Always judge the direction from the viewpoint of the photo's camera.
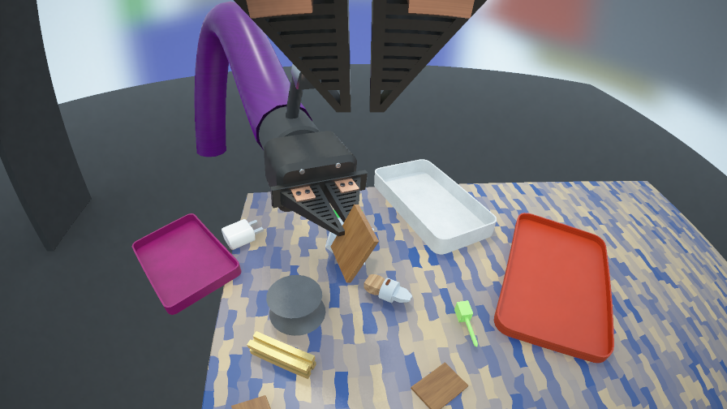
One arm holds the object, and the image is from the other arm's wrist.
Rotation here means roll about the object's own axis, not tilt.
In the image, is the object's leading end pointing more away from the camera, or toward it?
toward

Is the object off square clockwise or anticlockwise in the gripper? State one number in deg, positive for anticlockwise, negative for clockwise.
-18
